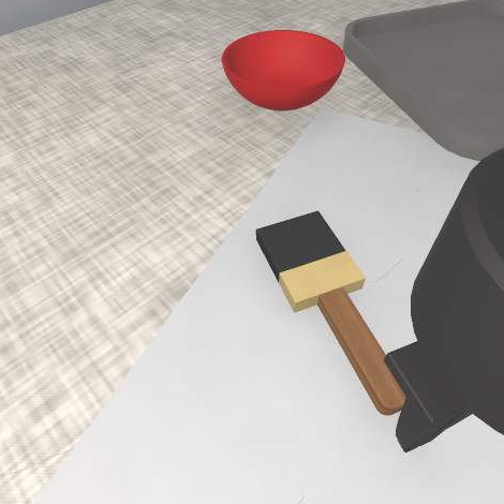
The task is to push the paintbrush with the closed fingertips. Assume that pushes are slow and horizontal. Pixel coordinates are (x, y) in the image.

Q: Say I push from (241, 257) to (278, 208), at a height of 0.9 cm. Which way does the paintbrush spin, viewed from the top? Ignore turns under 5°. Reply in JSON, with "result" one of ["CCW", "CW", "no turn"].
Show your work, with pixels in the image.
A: In the image, it goes mostly up.
The center of mass is at (323, 285).
The push's line passes left of the center of mass.
Pushing up, left of the center of mass, turns it clockwise.
Answer: {"result": "CW"}
